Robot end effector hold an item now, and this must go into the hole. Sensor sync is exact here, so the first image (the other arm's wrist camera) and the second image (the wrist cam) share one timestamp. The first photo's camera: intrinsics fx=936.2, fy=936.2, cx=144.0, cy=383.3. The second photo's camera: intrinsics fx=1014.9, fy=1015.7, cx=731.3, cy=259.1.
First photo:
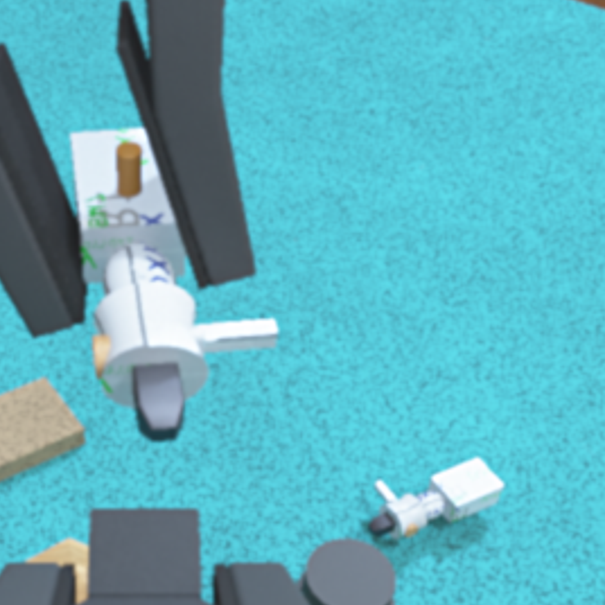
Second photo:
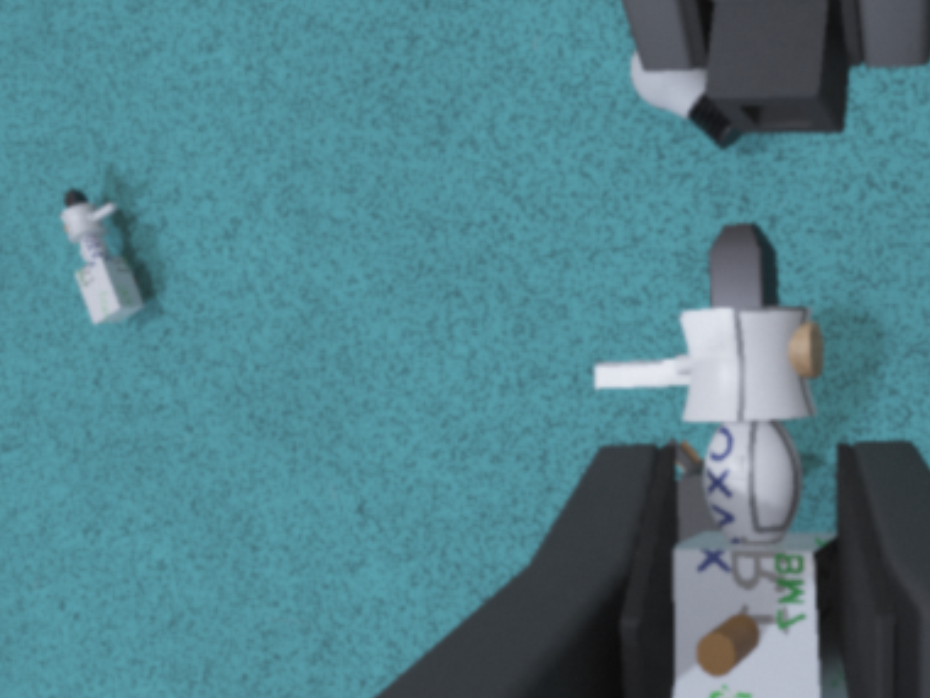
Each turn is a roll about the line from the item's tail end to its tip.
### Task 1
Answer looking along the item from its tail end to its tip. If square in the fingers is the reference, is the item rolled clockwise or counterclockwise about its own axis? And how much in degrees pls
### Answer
counterclockwise, 18°
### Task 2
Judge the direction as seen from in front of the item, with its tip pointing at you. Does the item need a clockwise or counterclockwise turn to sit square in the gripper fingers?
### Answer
counterclockwise
